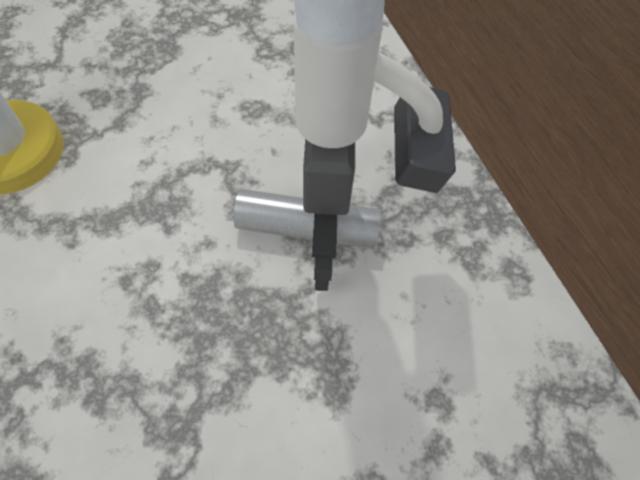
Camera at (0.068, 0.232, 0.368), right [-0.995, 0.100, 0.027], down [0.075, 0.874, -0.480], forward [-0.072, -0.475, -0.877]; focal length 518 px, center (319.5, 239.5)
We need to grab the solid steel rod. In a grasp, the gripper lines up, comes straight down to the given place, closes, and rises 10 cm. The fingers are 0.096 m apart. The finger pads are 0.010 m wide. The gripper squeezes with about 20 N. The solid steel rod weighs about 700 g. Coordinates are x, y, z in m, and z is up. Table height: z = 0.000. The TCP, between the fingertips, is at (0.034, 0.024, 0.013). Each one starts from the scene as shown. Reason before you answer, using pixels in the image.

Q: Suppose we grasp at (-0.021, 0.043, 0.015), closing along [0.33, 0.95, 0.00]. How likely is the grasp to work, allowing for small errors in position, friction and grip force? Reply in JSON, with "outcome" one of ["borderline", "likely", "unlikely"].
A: Open fingertips: (386, 291) and (406, 187)
Their height above the table: 0.015 m
Way in: clear.
Between the pads: nothing. They close 0.010 m to the side of it.
Answer: {"outcome": "unlikely"}

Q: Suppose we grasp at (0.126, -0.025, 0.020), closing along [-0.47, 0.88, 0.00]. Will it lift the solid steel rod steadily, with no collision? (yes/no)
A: Open fingertips: (179, 135) and (235, 216)
Their height above the table: 0.020 m
Way in: a finger hits the solid steel rod at (239, 208).
Answer: no
